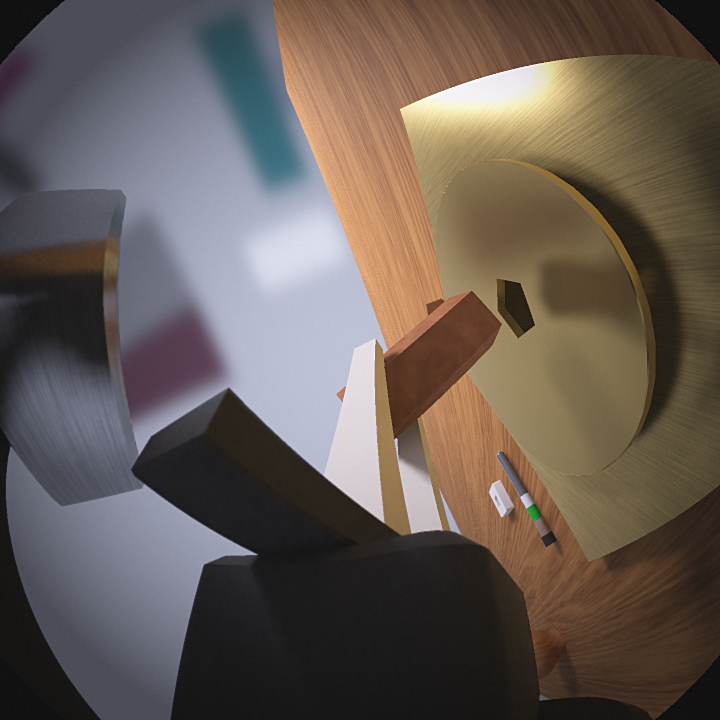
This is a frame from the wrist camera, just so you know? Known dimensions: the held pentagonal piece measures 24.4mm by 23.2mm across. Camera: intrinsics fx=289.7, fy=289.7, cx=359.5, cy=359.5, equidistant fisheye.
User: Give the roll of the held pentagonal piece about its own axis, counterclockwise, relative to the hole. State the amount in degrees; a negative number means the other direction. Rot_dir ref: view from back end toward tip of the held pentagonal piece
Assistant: 13
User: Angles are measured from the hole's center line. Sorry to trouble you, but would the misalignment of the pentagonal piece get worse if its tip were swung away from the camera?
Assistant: Yes
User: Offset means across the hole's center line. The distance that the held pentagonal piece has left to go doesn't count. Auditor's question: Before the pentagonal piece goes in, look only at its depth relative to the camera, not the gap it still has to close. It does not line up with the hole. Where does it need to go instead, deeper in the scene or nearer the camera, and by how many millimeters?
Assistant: Deeper in the scene, 4 mm
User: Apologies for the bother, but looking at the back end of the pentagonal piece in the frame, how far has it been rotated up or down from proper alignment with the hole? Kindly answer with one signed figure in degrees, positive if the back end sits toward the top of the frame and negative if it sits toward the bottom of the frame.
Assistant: -18°
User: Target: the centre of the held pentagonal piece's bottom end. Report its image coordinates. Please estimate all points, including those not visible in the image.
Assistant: [475, 317]
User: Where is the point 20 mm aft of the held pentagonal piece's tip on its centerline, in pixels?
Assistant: [438, 351]
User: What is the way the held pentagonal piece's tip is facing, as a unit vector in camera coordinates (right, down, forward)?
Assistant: [0.76, -0.63, 0.15]
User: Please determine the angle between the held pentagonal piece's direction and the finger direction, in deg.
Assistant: 61
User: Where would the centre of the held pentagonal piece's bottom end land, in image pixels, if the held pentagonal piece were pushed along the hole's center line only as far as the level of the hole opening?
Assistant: [515, 301]
